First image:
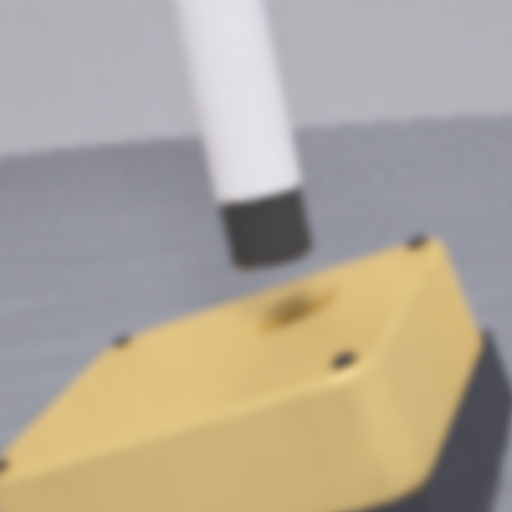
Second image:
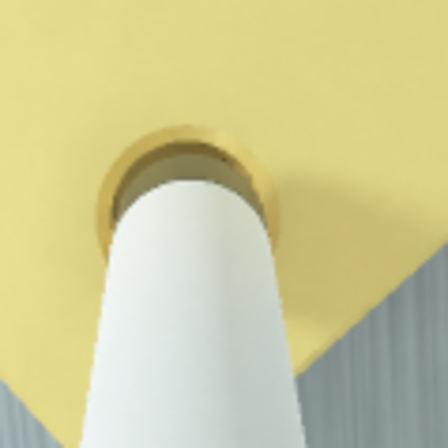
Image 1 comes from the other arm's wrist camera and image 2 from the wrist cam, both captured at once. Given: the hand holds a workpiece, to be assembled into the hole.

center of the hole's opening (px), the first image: (292, 309)
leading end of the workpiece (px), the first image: (273, 260)
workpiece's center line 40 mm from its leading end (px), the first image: (231, 66)
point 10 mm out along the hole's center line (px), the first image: (273, 265)
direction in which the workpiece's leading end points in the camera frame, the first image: [0.20, 0.93, 0.31]
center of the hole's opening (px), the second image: (188, 217)
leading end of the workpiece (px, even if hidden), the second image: (190, 225)
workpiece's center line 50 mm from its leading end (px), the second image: (192, 362)
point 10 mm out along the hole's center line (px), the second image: (192, 221)
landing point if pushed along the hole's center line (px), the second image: (185, 221)
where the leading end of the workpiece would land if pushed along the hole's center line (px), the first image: (295, 308)
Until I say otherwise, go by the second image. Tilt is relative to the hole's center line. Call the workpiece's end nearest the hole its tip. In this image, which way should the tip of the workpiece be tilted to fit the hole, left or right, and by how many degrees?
Left, 2.9 degrees
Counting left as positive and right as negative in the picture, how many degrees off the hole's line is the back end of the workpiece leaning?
2.9°
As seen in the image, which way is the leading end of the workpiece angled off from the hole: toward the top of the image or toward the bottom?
top
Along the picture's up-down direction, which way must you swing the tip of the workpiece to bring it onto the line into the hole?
Downward
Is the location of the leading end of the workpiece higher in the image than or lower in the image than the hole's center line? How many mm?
lower, 0.5 mm
